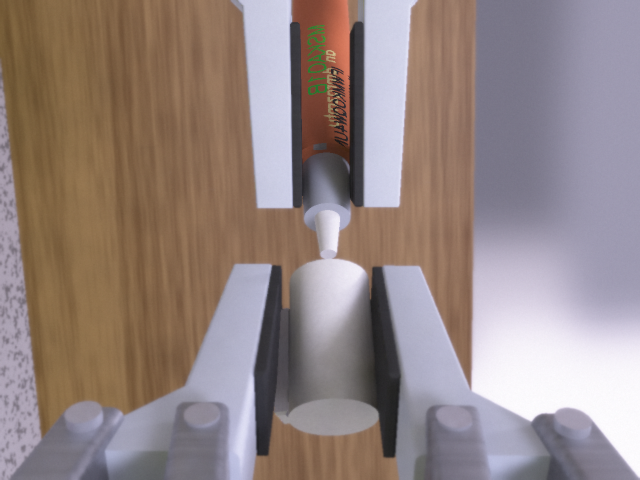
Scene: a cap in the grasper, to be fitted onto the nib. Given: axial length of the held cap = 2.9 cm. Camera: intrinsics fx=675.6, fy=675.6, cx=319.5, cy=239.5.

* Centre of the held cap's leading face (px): (329, 281)
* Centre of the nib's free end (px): (328, 254)
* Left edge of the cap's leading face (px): (289, 282)
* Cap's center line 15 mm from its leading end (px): (331, 346)
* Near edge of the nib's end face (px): (328, 249)
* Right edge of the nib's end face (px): (336, 254)
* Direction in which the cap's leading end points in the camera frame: [-0.02, -0.79, 0.61]
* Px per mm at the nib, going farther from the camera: 2.8
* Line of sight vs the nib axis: 53°
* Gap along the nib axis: 8.9 mm
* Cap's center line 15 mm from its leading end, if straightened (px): (331, 346)
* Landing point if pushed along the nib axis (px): (328, 246)

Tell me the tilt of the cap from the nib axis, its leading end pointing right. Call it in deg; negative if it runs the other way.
0

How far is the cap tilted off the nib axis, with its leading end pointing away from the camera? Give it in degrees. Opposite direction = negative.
-1

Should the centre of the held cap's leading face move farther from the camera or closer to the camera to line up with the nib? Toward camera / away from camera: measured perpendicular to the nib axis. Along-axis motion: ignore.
Farther

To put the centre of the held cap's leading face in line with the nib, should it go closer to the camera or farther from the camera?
Farther
